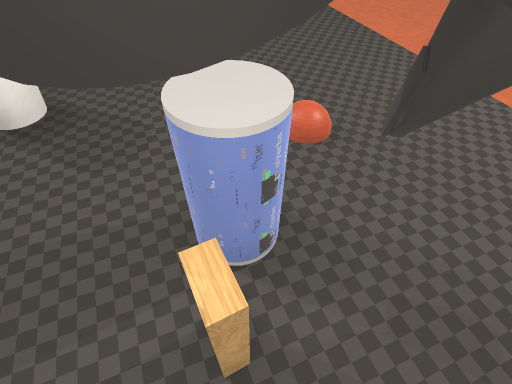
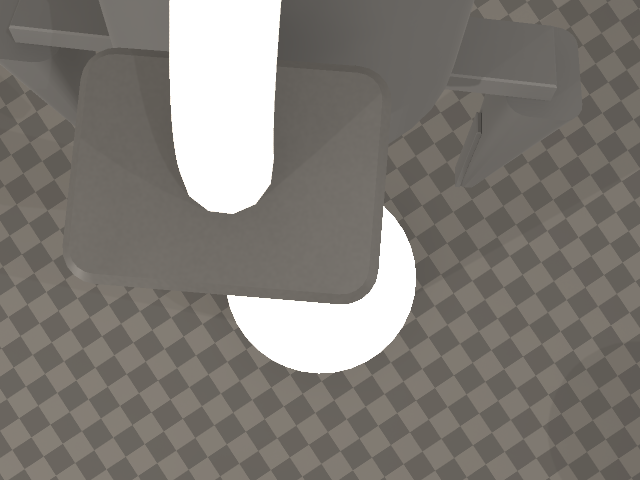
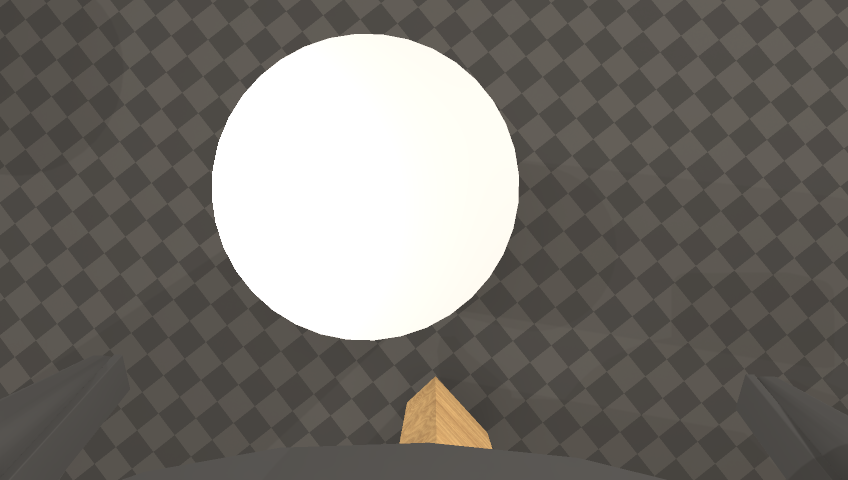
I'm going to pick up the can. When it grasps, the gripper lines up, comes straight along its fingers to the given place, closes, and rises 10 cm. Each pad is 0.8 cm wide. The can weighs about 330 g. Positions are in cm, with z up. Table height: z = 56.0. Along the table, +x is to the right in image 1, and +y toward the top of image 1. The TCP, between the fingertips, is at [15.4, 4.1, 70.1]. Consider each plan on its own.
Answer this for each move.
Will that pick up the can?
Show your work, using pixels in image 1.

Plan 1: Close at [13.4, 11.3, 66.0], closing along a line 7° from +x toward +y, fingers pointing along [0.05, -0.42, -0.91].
Open fingertips: [118, 100] and [292, 90]
Their height above the table: 10.0 cm
Way in: clear.
The fingers overlap it by 0.5 cm from their tips.
They only catch its edge, so the first finger pushes it aside.
Answer: No.

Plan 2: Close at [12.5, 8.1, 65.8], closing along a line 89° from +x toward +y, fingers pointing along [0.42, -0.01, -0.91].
Open fingertips: [163, 203] and [199, 81]
Their height above the table: 9.8 cm
Way in: clear.
The fingers overlap it by 2.5 cm from their tips.
They meet a corner or a slope.
That's too steep for friction to hold.
Answer: No.
